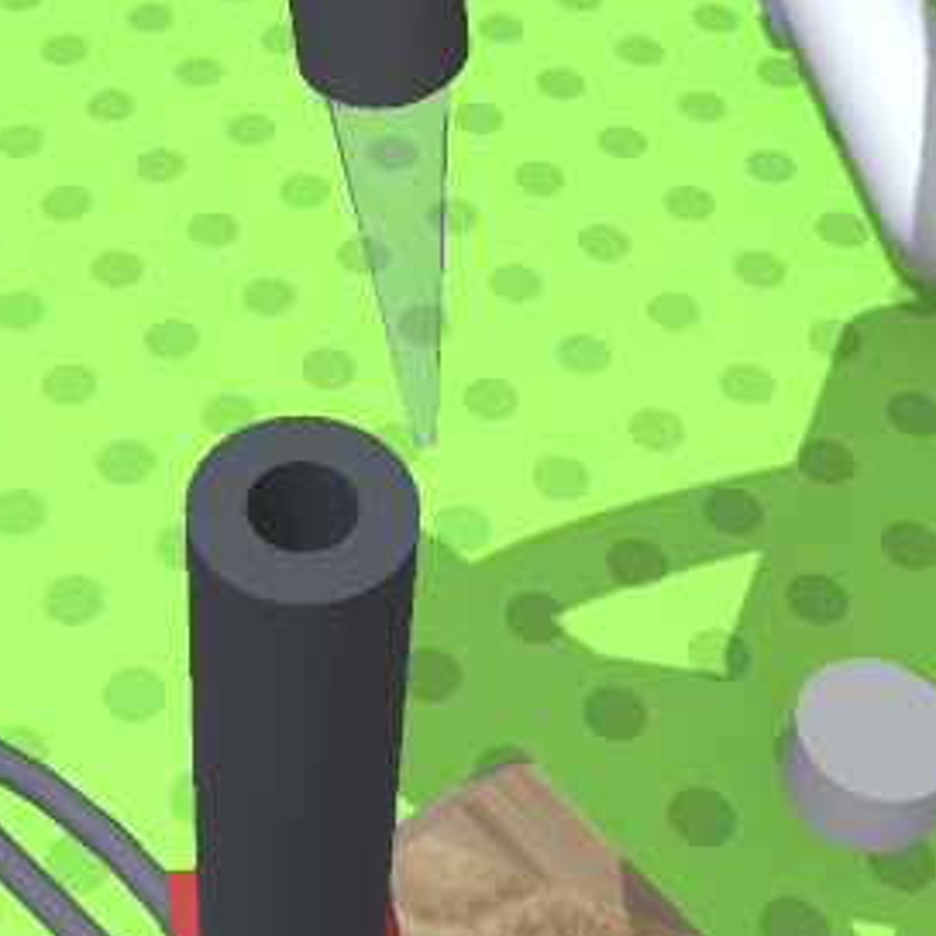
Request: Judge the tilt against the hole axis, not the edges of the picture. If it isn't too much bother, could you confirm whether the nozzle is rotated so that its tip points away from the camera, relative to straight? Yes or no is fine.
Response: No
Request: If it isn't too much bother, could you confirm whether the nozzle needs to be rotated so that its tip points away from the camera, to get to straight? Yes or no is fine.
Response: Yes
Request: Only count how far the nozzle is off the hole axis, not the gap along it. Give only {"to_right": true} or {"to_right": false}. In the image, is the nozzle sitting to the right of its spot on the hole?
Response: {"to_right": true}
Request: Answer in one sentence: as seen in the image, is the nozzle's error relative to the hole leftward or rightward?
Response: Its error is rightward.
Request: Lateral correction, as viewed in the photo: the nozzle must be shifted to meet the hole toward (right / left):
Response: Left
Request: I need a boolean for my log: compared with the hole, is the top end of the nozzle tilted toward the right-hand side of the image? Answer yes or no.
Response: no
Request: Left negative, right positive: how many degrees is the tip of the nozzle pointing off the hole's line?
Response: 7°
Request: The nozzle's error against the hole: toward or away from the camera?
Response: Toward
